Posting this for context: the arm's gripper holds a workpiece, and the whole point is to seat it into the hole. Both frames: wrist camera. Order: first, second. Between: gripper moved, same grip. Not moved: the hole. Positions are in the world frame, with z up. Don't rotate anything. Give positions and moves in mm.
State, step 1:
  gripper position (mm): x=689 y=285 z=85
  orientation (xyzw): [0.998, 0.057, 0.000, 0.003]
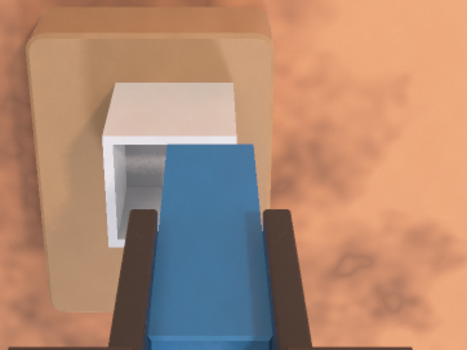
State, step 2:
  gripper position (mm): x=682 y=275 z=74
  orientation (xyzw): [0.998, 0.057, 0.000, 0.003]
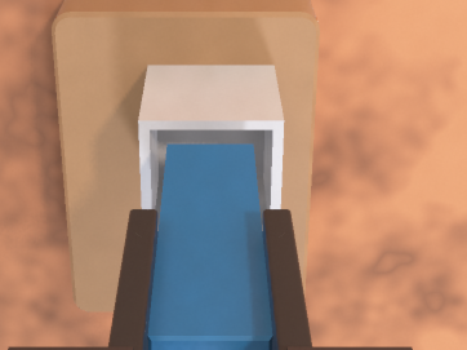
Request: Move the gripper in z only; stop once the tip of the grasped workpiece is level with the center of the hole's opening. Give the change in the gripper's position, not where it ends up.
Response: x=0 y=0 z=-4
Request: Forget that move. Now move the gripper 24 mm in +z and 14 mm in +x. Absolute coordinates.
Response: x=696 y=275 z=98
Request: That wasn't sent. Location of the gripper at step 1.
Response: x=689 y=285 z=85
